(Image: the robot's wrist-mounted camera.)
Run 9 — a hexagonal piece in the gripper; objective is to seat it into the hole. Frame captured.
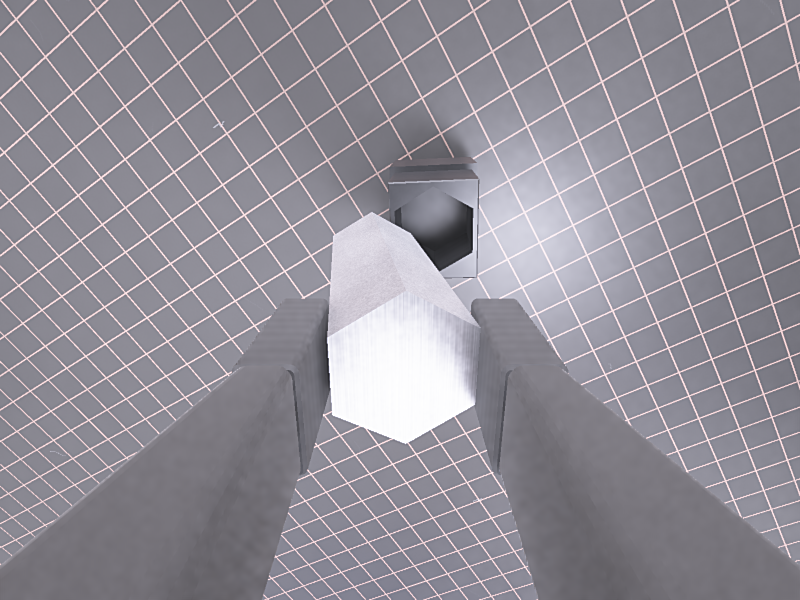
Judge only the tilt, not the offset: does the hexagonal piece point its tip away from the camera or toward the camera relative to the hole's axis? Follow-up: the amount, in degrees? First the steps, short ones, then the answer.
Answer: Tip at [372, 256]
50 mm back along its center line: [390, 319]
If it were straight, that would be at [341, 326]
The difference has a component of 16.5 px toward the camera
At about 4.41 px/mm, that's 16.5 / 4.41 = 3.7 mm
Its rear end leans asin(3.7 / 50) = 4° that way, so its tip points away from the camera
Final answer: 4 degrees away
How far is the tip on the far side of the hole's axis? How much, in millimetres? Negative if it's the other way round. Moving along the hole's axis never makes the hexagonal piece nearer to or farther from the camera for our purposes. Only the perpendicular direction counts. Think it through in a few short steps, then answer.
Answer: Tip at [372, 256], hole at [434, 232]
Gap along the axis ≈ 4.0 mm
Pushed straight in, it lands at [374, 252]
Its miss has a component of 33.9 px away from the camera
Scale that way ≈ 3.1 px/mm
Offset = 33.9 / 3.1 = 10.9 mm
Final answer: 10.9
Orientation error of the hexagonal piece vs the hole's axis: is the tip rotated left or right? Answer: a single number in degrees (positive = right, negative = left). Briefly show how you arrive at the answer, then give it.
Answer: Tip at [372, 256]
50 mm back along its center line: [390, 319]
If it were straight, that would be at [341, 326]
The difference has a component of 46.3 px right
At about 4.93 px/mm, that's 46.3 / 4.93 = 9.4 mm
Its rear end leans asin(9.4 / 50) = 11° that way, so its tip points left
Final answer: -11
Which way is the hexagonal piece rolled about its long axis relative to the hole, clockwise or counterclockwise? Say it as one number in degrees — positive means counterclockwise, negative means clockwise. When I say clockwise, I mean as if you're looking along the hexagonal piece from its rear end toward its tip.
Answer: -3
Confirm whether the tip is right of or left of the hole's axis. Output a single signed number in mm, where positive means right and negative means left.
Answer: -16.7
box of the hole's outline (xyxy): [394, 189, 473, 271]
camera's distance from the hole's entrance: 13.6 cm
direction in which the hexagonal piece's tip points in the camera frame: [-0.13, -0.35, 0.93]
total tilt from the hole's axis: 12 degrees
